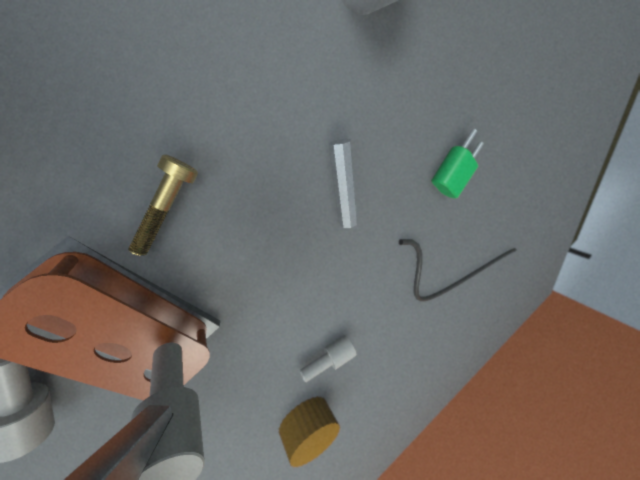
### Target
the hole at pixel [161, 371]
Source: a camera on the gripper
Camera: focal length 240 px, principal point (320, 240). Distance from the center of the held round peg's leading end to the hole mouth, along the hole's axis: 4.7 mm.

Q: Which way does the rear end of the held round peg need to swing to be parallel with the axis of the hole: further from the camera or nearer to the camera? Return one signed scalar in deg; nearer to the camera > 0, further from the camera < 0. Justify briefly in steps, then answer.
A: If it were straight, the held round peg would be seen about 43° from end-on
It's seen about 43° from end-on
Its rear end leans 43 - 43 = 0°
Final answer: 0
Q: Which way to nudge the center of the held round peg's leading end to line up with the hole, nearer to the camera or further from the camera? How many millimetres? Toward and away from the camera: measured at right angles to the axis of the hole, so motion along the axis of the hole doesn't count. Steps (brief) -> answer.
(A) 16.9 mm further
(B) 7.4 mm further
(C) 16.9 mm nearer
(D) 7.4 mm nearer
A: Tip at (167, 351), hole at (161, 371)
Gap along the axis ≈ 4.7 mm
Pushed straight in, it lands at (168, 344)
Its miss has a component of 26.5 px nearer to the camera
Scale that way ≈ 1.57 px/mm
Offset = 26.5 / 1.57 = 16.9 mm
Final answer: A
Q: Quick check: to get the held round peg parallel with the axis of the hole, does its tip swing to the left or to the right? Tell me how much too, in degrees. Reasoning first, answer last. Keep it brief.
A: Tip at (167, 351)
50 mm back along its center line: (165, 466)
If it were straight, that would be at (159, 468)
The difference has a component of 7.1 px to the right
At about 3.97 px/mm, that's 7.1 / 3.97 = 1.8 mm
Its rear end leans asin(1.8 / 50) = 2° that way, so its tip points to the left
Final answer: 2° right
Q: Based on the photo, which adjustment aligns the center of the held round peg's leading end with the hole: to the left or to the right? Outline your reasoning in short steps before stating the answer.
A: Tip at (167, 351), hole at (161, 371)
Gap along the axis ≈ 4.7 mm
Pushed straight in, it lands at (168, 344)
Its miss has a component of 5.1 px to the right
Scale that way ≈ 2.36 px/mm
Offset = 5.1 / 2.36 = 2.2 mm
Final answer: left
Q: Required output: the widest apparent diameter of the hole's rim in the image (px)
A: 35
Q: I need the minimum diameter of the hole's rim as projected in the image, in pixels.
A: 21
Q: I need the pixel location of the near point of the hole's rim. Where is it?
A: (162, 360)
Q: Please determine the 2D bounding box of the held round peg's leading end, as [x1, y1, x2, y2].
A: [155, 342, 179, 359]
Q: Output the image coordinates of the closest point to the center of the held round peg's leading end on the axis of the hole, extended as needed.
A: (160, 379)
